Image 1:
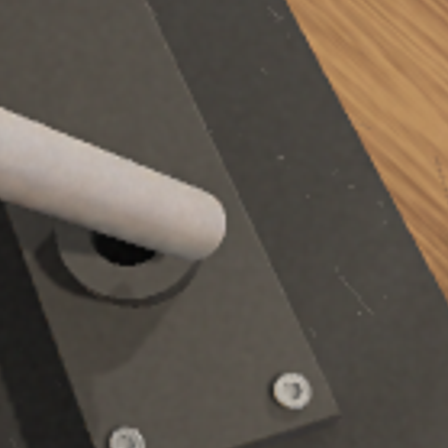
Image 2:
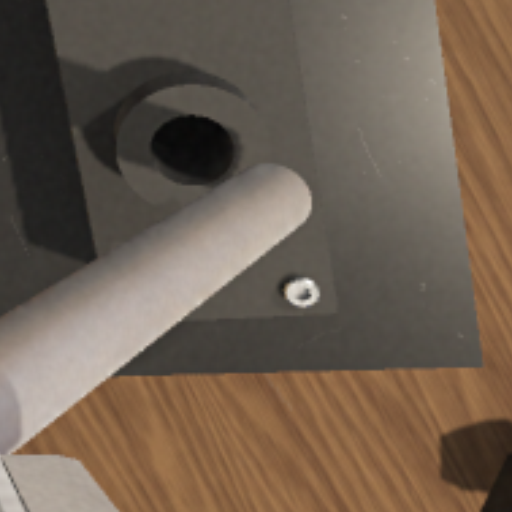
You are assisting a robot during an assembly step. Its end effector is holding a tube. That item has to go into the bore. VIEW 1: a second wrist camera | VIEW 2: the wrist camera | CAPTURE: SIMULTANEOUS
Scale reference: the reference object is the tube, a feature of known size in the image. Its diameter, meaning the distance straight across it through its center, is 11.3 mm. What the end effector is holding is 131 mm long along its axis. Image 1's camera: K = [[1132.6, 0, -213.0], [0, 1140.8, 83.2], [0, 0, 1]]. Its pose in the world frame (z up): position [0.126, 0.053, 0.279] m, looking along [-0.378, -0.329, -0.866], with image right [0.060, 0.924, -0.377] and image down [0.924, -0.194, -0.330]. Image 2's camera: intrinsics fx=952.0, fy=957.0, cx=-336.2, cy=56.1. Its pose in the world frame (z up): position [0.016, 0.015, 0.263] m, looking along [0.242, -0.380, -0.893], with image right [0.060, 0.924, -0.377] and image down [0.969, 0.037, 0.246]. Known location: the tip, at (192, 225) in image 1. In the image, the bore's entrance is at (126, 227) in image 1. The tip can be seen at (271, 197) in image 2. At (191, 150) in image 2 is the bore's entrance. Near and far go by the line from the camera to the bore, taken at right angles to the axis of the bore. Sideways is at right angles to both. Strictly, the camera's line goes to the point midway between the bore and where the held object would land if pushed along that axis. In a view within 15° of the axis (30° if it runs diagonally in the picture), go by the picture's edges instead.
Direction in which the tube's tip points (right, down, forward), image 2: [0.75, -0.14, 0.65]
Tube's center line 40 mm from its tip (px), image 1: (36, 167)
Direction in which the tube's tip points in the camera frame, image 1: [0.75, 0.27, 0.60]
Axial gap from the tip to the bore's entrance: 10.2 mm
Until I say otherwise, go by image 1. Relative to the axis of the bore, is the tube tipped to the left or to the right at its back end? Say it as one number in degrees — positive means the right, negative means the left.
-26
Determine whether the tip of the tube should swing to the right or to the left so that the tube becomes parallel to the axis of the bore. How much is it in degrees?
Left, 26°
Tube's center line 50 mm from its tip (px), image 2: (141, 286)
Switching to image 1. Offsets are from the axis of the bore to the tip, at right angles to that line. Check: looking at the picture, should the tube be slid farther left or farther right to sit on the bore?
Farther left
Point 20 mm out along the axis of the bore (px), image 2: (206, 193)
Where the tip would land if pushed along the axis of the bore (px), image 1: (196, 239)
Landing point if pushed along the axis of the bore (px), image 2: (260, 175)
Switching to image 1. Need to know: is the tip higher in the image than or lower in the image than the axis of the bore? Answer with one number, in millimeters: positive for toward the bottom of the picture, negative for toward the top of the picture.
2.9
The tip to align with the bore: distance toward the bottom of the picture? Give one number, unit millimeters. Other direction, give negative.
-2.9
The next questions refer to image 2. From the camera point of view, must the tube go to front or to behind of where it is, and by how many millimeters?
To front, 7.7 mm
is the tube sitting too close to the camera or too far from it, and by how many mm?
too far from the camera, 7.7 mm
